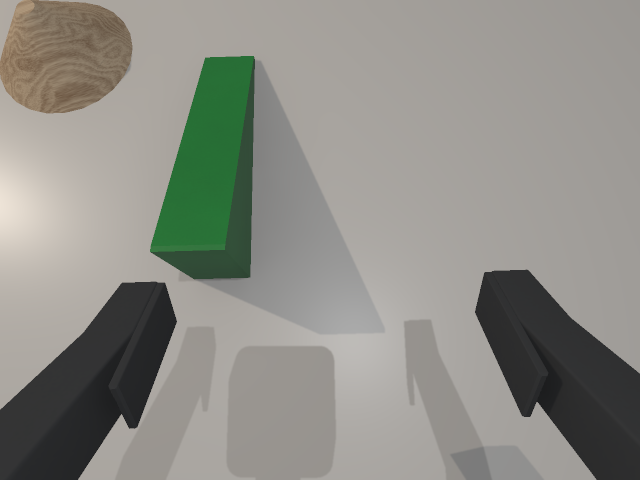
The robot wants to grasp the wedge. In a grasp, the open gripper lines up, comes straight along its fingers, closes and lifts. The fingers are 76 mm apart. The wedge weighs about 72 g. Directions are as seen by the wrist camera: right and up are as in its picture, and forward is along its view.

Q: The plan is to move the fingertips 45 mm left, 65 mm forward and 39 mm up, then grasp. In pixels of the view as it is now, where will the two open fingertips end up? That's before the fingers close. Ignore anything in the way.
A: [116, 181] and [304, 175]

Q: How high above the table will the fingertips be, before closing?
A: 32 mm

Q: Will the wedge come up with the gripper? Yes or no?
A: Yes

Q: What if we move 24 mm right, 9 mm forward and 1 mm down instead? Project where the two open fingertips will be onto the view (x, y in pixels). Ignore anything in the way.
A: [273, 300] and [556, 291]

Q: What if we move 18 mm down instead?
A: [171, 373] and [478, 364]
